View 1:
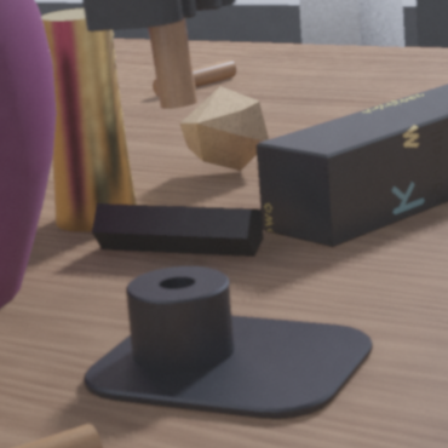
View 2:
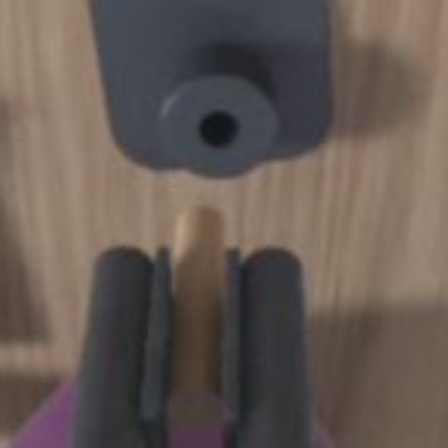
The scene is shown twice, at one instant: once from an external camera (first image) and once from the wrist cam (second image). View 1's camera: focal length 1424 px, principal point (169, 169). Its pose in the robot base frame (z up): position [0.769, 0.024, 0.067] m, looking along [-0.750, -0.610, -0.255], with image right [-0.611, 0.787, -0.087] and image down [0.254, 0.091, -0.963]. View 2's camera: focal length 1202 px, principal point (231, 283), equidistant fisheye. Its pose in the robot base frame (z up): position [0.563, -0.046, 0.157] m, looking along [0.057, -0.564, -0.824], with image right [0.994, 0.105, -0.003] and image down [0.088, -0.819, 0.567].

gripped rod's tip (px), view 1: (179, 104)
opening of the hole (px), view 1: (177, 282)
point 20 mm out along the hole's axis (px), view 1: (168, 182)
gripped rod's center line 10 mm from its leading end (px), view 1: (170, 51)
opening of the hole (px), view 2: (219, 129)
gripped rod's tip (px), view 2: (201, 225)
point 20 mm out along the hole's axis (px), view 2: (217, 189)
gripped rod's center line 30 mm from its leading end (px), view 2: (195, 370)
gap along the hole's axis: 34 mm
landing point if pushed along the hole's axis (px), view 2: (206, 115)
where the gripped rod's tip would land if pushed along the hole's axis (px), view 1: (194, 280)
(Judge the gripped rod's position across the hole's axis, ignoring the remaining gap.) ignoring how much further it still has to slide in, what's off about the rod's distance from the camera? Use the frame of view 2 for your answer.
it's too close
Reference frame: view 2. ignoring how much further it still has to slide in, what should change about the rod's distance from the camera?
make it farther
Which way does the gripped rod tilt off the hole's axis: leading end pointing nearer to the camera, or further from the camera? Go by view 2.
nearer
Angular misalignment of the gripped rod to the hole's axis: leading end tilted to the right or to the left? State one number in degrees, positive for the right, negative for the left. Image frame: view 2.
0
